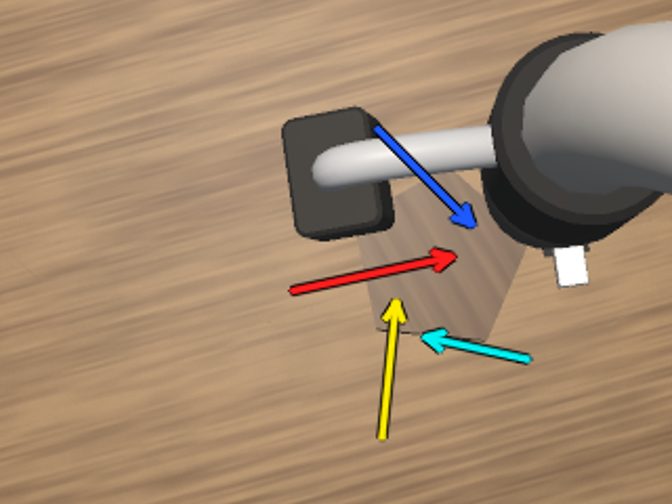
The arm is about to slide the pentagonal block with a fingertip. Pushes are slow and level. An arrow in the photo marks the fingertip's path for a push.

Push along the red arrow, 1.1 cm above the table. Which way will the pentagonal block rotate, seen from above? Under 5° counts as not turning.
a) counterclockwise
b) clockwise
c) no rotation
c
